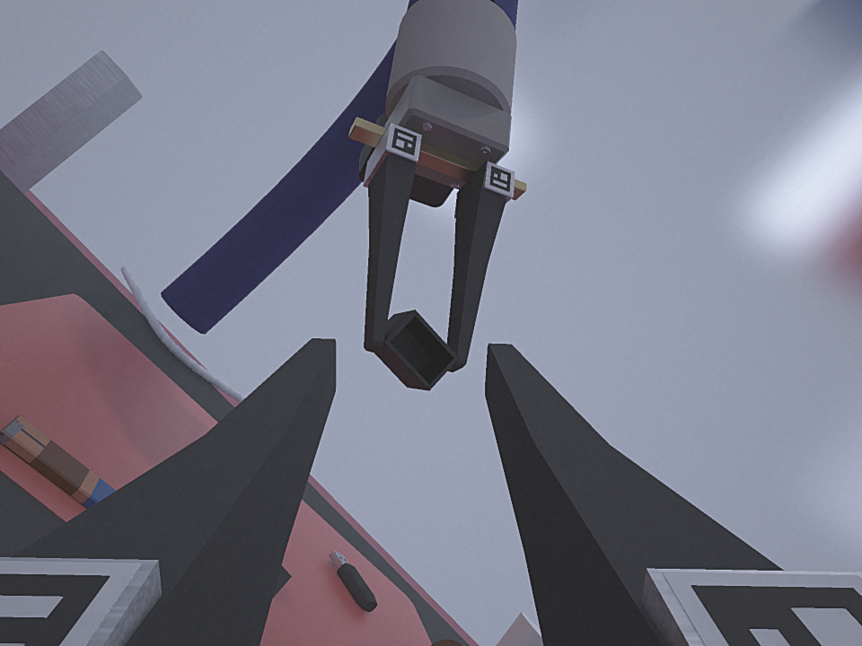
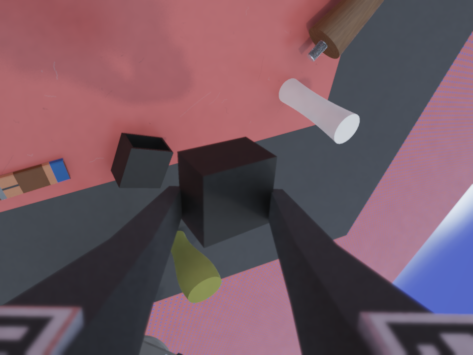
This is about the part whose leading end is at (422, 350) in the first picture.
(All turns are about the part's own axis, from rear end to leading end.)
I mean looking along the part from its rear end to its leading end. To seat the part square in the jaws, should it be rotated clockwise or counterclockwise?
Clockwise
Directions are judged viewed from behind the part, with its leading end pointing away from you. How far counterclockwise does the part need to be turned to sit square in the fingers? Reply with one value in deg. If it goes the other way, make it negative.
-32
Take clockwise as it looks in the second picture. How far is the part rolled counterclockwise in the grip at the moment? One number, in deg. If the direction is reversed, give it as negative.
32
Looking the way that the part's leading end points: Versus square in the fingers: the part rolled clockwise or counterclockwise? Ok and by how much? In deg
32° counterclockwise
